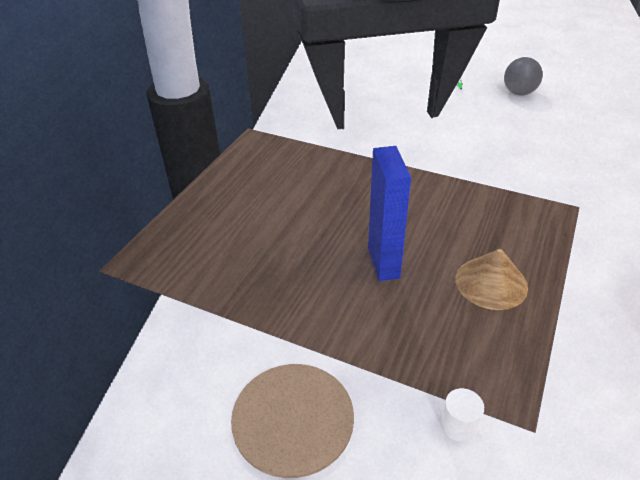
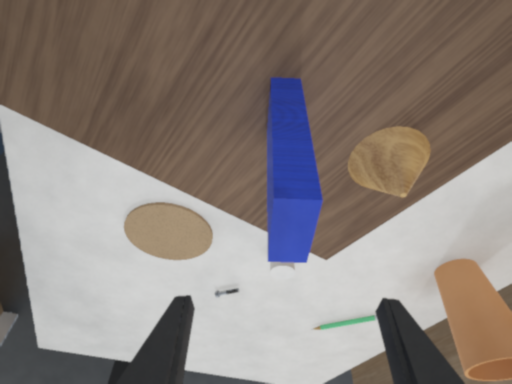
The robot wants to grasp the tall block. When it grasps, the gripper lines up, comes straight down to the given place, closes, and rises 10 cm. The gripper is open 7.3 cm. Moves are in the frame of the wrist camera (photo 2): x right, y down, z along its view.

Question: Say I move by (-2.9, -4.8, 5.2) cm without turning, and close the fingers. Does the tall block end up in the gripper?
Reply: No.

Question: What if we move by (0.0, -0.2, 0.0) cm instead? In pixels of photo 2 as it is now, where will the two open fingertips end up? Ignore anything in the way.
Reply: (193, 295) and (378, 297)

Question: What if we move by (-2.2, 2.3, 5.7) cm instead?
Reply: (174, 307) and (301, 309)

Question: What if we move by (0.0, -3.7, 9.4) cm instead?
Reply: (219, 200) and (326, 201)

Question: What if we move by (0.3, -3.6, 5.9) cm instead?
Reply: (217, 205) and (343, 206)

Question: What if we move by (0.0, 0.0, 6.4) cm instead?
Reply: (214, 264) and (336, 266)

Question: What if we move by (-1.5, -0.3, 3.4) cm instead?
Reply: (176, 273) and (322, 274)

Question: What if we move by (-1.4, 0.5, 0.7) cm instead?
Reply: (163, 307) and (338, 309)

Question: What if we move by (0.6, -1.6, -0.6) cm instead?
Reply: (206, 263) and (399, 266)
